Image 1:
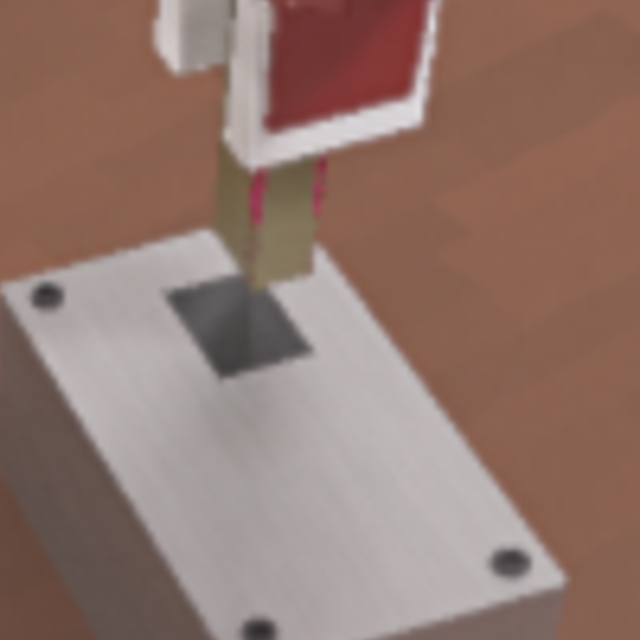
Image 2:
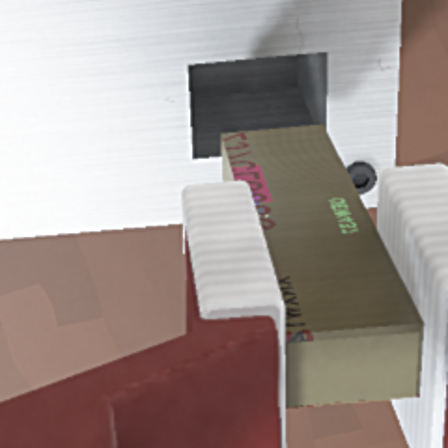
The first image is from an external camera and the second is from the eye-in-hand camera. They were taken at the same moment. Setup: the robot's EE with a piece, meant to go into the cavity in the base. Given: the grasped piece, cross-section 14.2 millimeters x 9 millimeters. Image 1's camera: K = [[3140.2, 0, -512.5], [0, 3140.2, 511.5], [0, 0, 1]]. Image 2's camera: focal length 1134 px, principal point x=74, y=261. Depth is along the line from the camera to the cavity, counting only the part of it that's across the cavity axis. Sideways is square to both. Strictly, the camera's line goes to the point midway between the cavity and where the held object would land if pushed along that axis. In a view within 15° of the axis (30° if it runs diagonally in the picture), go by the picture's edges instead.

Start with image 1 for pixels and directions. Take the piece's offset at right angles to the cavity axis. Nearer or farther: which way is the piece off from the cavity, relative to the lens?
Farther
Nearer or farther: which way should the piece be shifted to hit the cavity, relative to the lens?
Nearer
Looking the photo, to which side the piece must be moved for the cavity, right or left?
Left
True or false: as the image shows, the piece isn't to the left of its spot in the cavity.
True
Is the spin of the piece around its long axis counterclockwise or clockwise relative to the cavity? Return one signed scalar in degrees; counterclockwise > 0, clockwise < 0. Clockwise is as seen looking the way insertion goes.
0
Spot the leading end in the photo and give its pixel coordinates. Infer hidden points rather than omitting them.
x=261, y=255
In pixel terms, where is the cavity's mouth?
x=237, y=322
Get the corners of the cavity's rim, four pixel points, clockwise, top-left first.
x=160, y=292, x=255, y=267, x=316, y=353, x=219, y=380
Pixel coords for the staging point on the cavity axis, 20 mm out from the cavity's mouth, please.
x=247, y=219
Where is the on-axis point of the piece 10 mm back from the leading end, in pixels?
x=266, y=202
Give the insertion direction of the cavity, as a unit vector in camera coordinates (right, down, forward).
[0.10, 0.69, 0.71]
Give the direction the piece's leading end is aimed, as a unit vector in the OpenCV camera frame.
[0.10, 0.70, 0.71]
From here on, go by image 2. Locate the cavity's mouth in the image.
x=258, y=107
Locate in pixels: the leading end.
x=271, y=157
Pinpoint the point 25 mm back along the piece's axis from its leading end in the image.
x=303, y=240
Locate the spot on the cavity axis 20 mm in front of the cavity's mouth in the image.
x=278, y=161
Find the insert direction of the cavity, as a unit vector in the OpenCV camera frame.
[0.01, -0.48, 0.88]
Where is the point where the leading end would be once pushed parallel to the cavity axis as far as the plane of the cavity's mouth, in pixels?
x=260, y=124
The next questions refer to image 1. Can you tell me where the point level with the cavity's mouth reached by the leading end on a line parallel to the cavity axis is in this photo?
x=255, y=317
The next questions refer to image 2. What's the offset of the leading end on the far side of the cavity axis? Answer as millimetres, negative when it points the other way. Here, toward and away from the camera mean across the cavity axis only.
2.8
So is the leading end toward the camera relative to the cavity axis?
No
